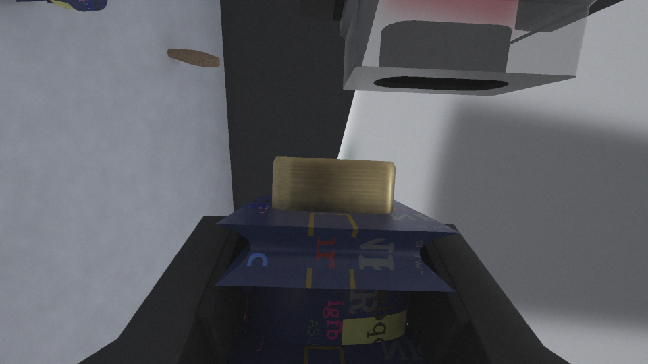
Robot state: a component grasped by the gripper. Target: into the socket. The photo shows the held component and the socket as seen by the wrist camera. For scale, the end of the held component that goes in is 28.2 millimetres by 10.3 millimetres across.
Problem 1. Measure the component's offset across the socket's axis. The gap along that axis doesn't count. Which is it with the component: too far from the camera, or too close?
Too close to the camera, 11 mm.
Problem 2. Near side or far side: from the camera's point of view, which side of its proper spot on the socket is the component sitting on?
Near side
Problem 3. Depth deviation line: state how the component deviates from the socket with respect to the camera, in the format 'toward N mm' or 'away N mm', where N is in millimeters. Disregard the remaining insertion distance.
toward 11 mm
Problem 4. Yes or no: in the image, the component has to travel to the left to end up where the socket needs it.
No
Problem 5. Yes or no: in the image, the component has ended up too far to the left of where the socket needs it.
Yes
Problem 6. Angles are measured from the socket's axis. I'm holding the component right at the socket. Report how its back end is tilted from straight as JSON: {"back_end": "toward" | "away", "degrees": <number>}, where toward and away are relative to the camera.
{"back_end": "toward", "degrees": 6}
